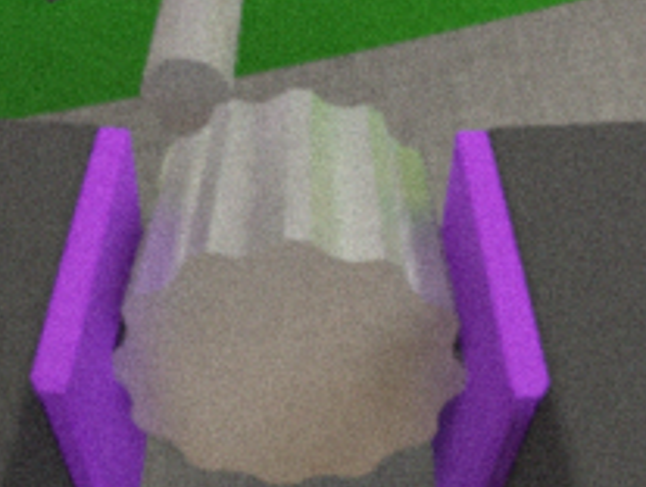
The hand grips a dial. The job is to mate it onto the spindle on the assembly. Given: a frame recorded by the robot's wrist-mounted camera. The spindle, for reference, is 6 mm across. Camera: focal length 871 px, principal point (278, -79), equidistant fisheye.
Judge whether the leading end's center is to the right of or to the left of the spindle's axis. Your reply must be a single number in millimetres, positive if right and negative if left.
7.5

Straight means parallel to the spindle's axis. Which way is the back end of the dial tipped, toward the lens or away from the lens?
Toward the lens

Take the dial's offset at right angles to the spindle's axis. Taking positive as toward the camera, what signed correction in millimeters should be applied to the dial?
+2.6 mm

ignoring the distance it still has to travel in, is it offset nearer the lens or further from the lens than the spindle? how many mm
further from the lens, 2.6 mm

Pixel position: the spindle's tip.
(185, 94)

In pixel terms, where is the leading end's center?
(293, 213)

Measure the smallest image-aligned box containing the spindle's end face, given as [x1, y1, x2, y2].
[140, 58, 230, 129]

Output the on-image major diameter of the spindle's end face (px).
90 px

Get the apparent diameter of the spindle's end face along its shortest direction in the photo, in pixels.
70 px

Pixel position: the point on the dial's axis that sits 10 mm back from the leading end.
(289, 321)

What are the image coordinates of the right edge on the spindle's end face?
(230, 98)

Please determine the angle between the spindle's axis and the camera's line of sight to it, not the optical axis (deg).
38 deg

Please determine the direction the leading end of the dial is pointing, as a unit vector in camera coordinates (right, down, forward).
[0.03, -0.27, 0.96]

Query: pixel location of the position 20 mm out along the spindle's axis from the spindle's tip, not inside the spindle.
(144, 338)

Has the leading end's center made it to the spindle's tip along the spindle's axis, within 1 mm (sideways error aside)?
no

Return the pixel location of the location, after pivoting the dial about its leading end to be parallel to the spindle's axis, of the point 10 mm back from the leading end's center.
(291, 343)

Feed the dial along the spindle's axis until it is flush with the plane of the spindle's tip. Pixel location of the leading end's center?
(293, 134)
